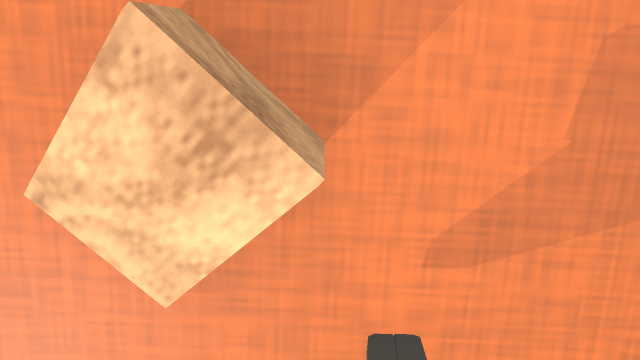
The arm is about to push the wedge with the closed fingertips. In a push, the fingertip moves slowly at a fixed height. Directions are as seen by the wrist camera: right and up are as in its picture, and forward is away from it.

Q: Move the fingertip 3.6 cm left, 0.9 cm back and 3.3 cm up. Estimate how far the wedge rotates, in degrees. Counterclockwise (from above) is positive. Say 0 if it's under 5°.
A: 0
